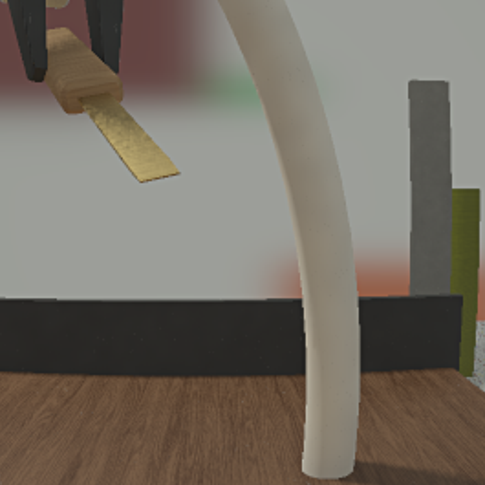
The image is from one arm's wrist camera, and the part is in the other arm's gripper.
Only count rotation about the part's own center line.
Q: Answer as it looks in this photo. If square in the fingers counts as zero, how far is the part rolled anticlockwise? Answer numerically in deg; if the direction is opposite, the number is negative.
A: 16.6
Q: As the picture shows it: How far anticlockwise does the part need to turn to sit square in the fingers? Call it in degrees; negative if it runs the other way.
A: -16.6
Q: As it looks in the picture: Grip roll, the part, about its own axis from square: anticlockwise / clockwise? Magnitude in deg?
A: 16.6° anticlockwise
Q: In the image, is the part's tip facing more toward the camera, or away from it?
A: toward
